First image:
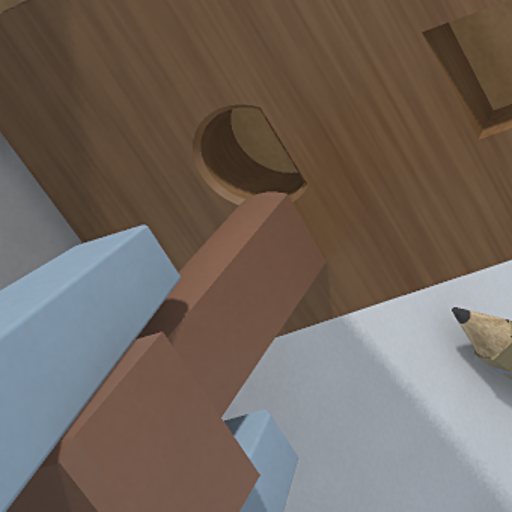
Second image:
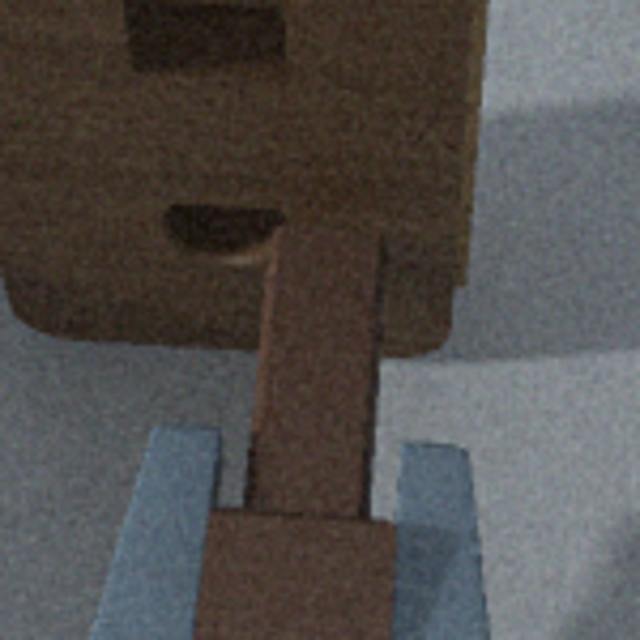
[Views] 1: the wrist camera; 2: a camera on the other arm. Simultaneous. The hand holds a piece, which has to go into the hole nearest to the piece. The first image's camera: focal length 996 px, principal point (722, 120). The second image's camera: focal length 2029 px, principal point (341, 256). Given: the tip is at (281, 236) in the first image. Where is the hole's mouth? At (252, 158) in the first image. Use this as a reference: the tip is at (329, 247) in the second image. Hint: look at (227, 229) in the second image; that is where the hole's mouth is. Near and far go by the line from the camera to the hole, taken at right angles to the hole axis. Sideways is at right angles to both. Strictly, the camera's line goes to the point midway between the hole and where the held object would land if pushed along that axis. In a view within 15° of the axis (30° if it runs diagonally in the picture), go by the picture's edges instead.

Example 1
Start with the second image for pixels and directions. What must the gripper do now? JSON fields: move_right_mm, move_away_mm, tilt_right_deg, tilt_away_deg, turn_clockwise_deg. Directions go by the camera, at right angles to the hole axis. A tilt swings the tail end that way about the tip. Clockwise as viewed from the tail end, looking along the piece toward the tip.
{"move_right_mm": -8.9, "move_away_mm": -1.0, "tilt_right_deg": 0, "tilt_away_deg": 0, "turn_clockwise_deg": -2}
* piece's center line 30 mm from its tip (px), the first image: (122, 440)
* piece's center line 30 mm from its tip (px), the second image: (301, 569)
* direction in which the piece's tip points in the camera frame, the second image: [0.07, -0.85, 0.52]
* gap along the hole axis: 0.2 mm
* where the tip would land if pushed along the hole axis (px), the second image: (329, 246)
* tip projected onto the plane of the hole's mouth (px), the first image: (282, 235)
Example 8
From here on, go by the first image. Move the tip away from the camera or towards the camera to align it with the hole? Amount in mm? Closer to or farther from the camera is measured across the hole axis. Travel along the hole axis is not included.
towards, 5.5 mm
